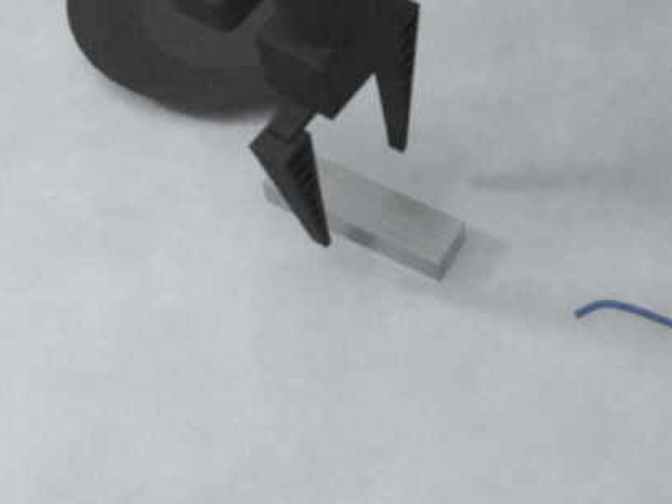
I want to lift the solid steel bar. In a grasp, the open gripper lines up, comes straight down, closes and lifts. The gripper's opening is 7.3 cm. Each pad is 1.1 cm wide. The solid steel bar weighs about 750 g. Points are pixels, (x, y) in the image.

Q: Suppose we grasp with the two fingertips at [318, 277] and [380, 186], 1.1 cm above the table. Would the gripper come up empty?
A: No
